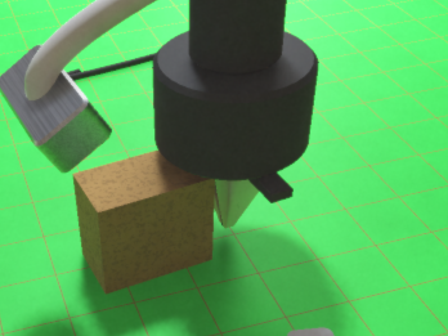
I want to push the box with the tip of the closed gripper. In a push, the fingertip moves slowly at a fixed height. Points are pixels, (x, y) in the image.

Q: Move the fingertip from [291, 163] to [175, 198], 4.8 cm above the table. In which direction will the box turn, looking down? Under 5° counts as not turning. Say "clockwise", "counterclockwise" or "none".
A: clockwise
